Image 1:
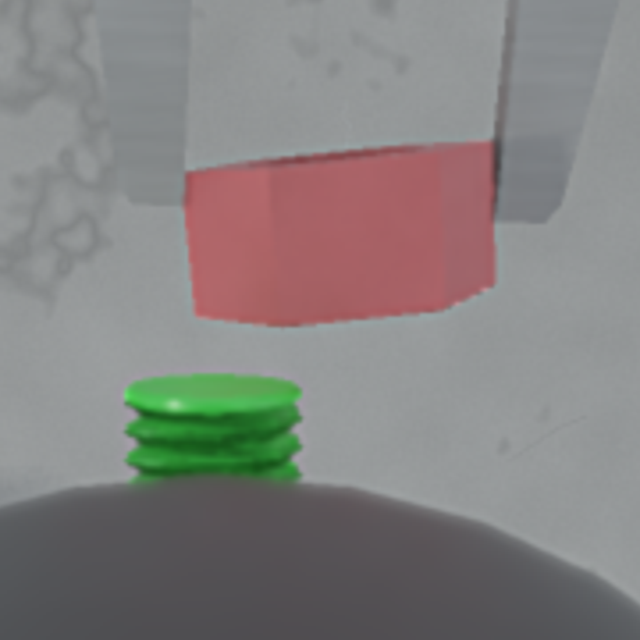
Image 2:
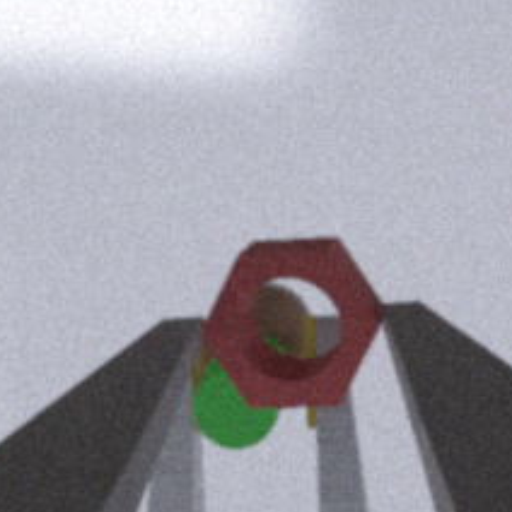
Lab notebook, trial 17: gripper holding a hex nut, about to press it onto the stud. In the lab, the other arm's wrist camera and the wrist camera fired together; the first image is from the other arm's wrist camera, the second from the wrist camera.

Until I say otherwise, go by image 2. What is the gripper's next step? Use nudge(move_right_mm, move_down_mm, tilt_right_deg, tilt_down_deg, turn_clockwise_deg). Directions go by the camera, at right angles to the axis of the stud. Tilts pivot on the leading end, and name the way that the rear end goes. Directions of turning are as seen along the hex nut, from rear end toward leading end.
nudge(-12.3, 19.0, 6, -2, 0)
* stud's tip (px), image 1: (213, 385)
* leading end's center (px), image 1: (345, 302)
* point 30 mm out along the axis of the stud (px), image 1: (213, 8)
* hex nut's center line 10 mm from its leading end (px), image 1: (338, 195)
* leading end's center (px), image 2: (301, 310)
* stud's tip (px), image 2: (235, 408)
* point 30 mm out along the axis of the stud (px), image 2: (211, 466)
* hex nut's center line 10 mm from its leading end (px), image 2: (292, 325)
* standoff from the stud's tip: 0.54 cm
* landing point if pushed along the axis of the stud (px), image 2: (303, 304)
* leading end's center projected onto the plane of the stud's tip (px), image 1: (344, 358)
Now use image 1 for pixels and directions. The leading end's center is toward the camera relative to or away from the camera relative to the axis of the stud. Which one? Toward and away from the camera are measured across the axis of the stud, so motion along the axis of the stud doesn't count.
away
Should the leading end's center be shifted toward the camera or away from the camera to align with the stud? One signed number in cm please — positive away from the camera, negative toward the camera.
-1.92
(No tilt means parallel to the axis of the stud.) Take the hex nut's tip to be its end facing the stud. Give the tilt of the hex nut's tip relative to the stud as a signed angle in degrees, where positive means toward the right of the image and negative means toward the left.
+6°
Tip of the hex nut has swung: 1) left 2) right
2
